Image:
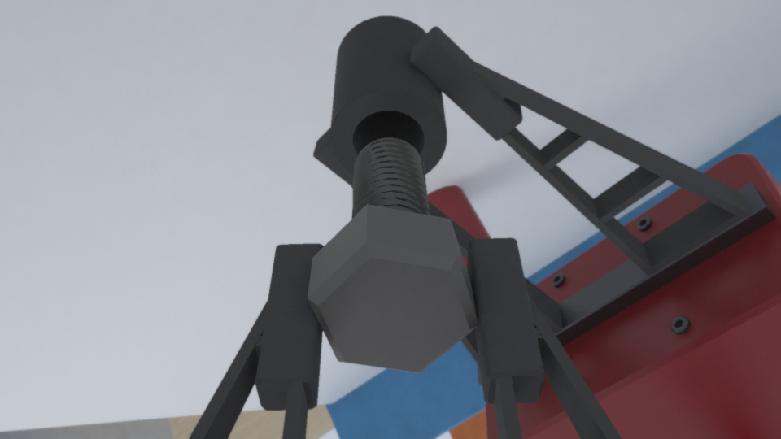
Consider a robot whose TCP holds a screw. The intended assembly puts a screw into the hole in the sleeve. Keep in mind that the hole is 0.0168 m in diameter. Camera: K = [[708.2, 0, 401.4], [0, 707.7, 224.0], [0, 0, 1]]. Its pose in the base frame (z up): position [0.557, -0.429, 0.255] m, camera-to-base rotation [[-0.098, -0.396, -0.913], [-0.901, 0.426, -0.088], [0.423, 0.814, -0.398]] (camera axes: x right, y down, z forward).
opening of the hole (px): [388, 140]
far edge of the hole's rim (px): [389, 169]
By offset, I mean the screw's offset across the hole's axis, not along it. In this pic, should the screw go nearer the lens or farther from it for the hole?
Nearer
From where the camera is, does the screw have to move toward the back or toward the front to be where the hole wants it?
front
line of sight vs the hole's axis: 35.0 degrees
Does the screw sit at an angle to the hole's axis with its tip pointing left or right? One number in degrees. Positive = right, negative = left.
-0.6
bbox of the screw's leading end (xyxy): [356, 138, 420, 195]
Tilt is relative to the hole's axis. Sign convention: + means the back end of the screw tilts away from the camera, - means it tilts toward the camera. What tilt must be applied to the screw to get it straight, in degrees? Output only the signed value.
+9.9
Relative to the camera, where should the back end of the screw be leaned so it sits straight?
Away from the camera
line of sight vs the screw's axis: 27.3 degrees
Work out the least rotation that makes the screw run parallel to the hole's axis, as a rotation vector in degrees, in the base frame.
[-2, -9, 4]
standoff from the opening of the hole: 9.2 mm
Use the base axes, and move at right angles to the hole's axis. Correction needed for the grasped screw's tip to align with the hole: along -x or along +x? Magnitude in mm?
+x, 0.8 mm
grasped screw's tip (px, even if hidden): [389, 168]
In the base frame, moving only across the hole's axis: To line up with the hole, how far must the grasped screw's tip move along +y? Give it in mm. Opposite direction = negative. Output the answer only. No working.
-0.3
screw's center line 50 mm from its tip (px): [394, 307]
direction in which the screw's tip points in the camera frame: [-0.03, -0.53, 0.85]
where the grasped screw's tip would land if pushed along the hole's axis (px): [388, 144]
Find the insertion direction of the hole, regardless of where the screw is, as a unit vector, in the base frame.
[-0.42, -0.33, -0.85]
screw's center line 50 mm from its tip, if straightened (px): [392, 343]
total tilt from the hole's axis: 9.9 degrees
